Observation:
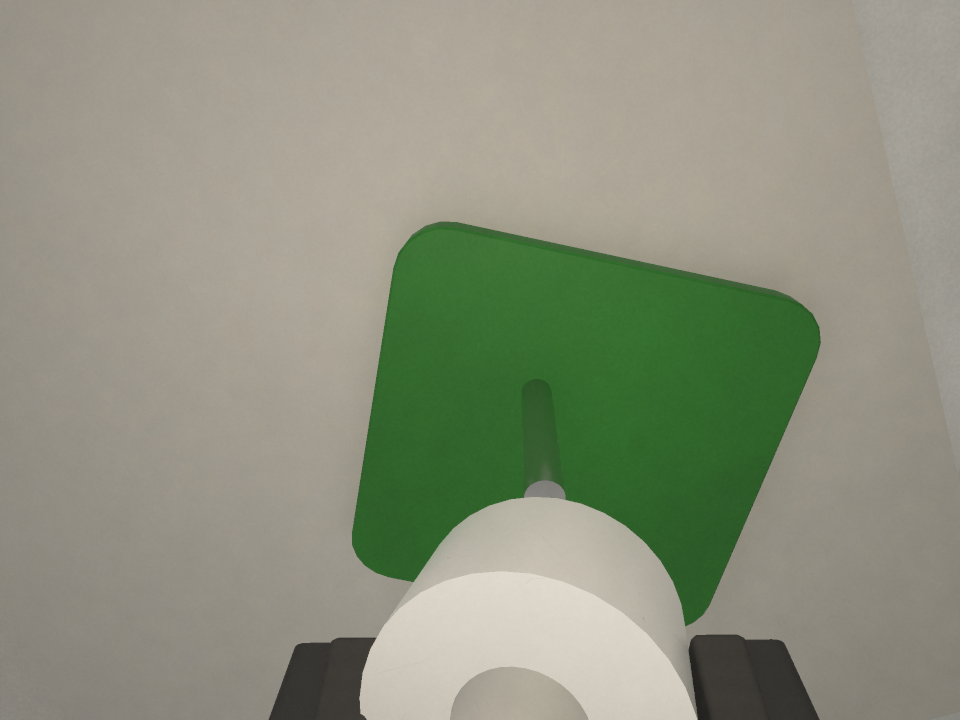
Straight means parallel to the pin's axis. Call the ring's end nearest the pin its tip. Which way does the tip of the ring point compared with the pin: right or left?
Right
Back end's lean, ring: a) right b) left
b
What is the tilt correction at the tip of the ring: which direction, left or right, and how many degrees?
Left, 9°
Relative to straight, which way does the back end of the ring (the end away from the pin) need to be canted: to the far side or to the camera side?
Far side
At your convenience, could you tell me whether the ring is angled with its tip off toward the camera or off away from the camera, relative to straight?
Away
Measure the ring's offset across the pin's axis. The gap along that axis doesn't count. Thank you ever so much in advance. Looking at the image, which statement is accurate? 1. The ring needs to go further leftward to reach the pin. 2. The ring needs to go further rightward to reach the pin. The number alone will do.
2
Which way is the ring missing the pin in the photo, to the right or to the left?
It's missing it to the left.
